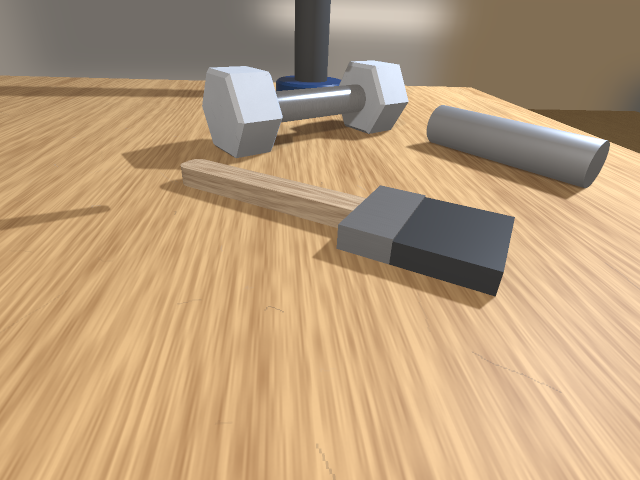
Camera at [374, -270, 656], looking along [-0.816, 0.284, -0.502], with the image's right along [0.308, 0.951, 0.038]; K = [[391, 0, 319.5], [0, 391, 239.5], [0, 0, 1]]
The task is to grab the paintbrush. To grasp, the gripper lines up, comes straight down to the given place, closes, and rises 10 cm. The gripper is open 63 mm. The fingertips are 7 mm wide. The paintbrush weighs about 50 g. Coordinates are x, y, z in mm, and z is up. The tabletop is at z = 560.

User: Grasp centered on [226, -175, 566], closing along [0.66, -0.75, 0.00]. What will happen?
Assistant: It's held firmly, and lifts cleanly.
